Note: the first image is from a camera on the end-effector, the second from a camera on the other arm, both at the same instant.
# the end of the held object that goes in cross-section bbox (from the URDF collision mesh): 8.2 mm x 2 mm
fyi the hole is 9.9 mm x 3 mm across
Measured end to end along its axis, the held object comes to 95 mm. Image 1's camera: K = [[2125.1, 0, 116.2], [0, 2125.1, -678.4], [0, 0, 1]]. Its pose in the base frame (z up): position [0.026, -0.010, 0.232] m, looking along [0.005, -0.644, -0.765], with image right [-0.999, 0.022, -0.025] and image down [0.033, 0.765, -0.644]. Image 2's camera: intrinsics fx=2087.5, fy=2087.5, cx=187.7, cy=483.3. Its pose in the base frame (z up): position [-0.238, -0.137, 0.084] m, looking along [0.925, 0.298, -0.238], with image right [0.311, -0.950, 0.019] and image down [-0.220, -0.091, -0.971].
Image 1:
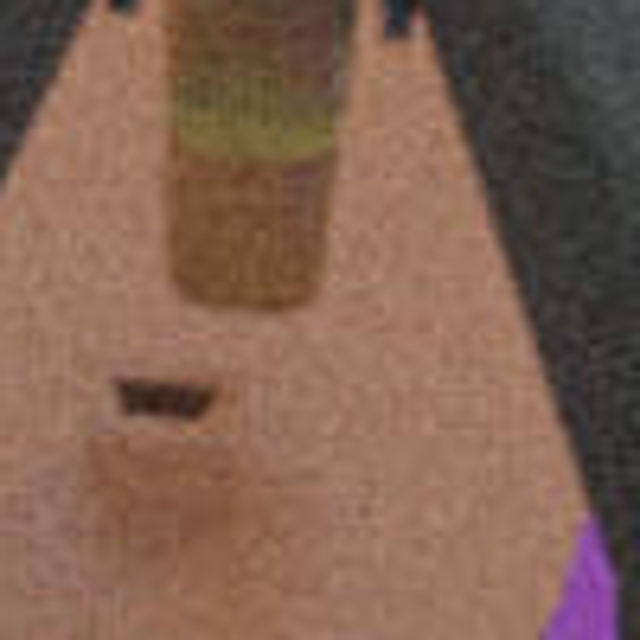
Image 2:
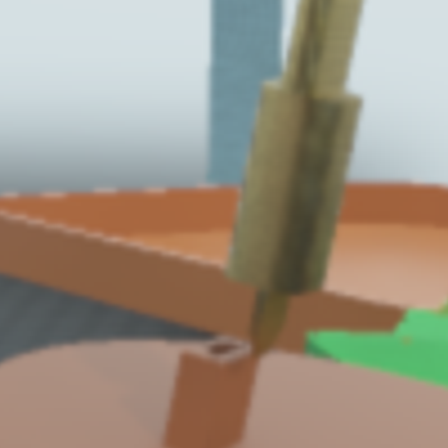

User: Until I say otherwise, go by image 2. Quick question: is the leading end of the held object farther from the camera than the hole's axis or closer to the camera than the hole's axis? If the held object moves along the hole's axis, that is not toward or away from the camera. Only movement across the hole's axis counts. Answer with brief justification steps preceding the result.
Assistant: Image 2: tip at (259, 356), hole at (222, 348)
Image 1: tip at (241, 306), hole at (163, 400)
Let g be the gap along the axis, d the offset away from image 2's camera, and s the offset to the right in image 2
s ≈ 5.0 mm
In image 2 it looks -0.1 mm out along the axis: 0.97 g + 0.25 d = -0.1
In image 1 it looks 6.6 mm across the axis (right is positive): -0.95 d - 0.3 s = 6.6
Solving: g = 2.1 mm, d = -8.5 mm
Answer: Closer
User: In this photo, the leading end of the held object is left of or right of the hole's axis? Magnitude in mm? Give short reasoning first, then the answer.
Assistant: Tip at (259, 356), hole at (222, 348)
Gap along the axis ≈ 2.1 mm
Pushed straight in, it lands at (255, 371)
Its miss has a component of 37.5 px right
Scale that way ≈ 7.58 px/mm
Offset = 37.5 / 7.58 = 4.9 mm
Answer: Right, 4.9 mm
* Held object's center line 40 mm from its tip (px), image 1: (257, 51)
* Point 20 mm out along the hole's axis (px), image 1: (165, 285)
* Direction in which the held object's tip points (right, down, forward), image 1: [0.01, 0.77, 0.64]
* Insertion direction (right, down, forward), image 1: [0.00, 0.78, 0.63]
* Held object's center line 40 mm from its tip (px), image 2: (321, 48)
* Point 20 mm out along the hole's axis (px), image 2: (251, 202)
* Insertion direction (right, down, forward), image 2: [-0.19, 0.93, 0.31]
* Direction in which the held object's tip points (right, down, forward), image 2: [-0.18, 0.93, 0.31]
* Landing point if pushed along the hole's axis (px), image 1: (240, 318)
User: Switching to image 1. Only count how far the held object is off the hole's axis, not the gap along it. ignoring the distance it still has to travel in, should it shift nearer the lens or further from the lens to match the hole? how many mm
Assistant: nearer the lens, 7.5 mm
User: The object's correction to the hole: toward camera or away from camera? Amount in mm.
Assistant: Toward camera, 7.5 mm.
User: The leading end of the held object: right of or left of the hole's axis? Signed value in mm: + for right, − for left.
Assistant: 6.3
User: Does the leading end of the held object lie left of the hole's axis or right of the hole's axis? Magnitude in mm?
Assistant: Right, 6.3 mm
